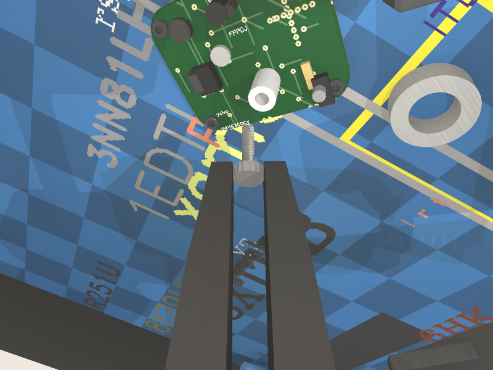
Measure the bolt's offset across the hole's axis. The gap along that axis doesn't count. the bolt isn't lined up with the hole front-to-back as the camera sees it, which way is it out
back, away from the camera

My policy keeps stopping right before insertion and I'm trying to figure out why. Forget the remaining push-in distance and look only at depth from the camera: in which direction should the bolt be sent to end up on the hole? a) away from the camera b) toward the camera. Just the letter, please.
b

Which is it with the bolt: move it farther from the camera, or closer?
Move it closer to the camera, 10 mm.

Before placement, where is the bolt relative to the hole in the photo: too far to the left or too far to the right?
It's too far to the left.

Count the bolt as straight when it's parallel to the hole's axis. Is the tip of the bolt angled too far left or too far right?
Too far left

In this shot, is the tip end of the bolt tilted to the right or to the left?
It's tilted to the left.

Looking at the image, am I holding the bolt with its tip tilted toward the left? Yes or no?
Yes

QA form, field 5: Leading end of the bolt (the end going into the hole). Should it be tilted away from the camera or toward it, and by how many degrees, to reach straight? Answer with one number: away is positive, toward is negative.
12°

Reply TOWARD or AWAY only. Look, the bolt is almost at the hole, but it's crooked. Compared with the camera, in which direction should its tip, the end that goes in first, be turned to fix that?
AWAY
